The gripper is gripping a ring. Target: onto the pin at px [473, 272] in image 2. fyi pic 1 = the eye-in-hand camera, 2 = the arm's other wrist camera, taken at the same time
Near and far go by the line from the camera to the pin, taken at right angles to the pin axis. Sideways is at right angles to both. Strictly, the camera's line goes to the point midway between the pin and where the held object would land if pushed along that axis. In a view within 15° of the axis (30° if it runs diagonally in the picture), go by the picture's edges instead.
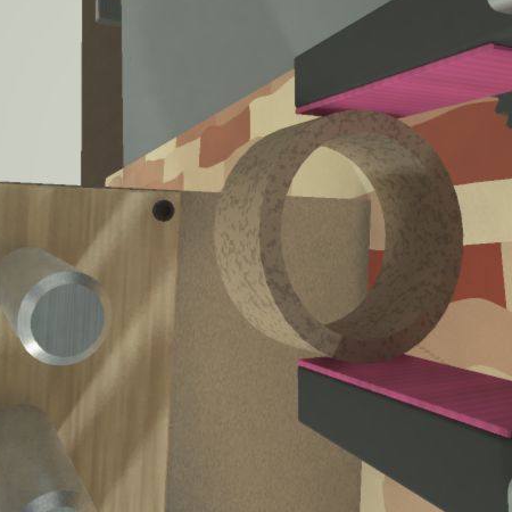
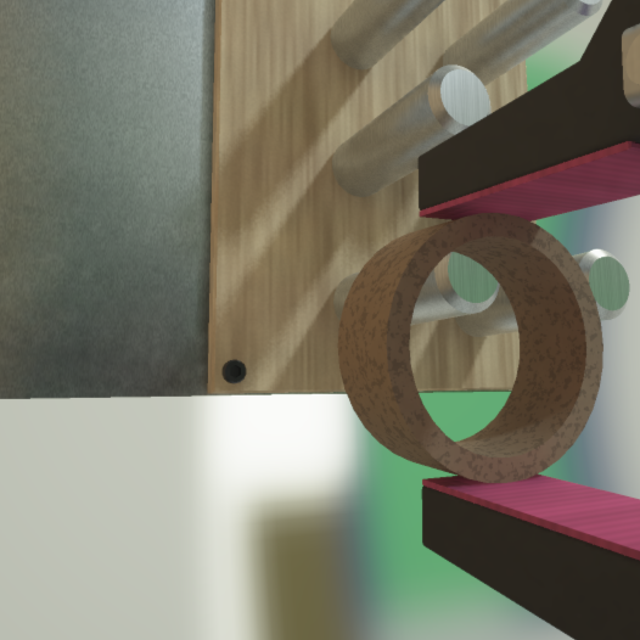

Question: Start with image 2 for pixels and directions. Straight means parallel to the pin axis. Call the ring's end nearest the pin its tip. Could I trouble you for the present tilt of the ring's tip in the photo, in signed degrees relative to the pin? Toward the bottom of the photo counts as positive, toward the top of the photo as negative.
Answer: -4°

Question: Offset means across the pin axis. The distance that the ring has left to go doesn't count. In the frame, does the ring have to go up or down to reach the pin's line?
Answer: It has to go up in the frame.

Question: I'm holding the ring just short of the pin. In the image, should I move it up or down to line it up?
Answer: up

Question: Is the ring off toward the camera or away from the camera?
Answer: toward the camera

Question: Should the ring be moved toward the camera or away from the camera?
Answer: away from the camera
